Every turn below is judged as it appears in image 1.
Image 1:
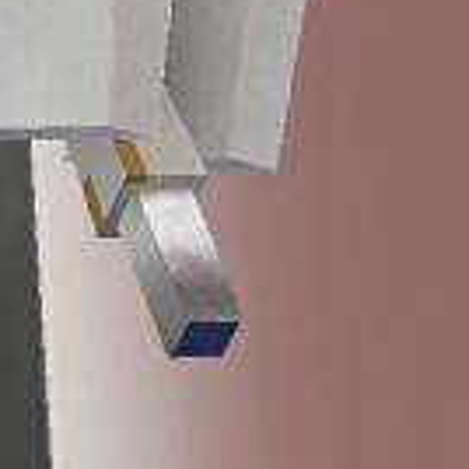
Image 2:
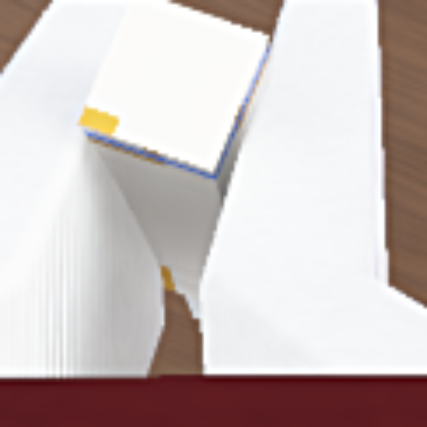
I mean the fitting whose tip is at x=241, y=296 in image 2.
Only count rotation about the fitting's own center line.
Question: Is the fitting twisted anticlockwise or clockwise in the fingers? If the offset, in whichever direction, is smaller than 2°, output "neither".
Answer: Anticlockwise
